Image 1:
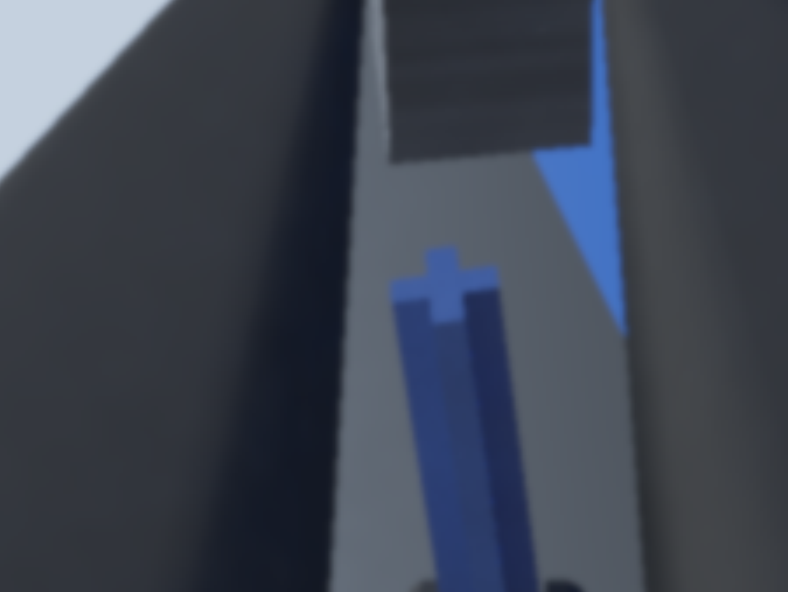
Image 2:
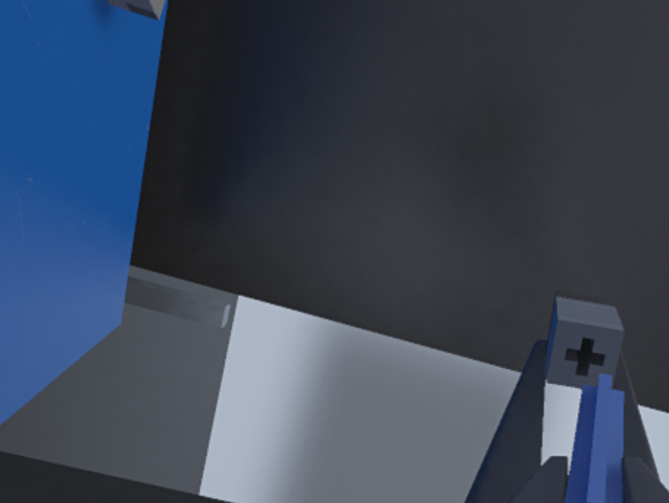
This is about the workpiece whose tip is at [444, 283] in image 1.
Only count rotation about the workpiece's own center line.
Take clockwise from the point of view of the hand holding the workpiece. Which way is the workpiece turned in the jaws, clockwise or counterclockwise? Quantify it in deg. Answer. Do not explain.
Clockwise, 8.6°
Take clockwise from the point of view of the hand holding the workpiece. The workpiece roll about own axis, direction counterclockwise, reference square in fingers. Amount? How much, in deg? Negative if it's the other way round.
-8.6
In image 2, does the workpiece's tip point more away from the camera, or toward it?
Away
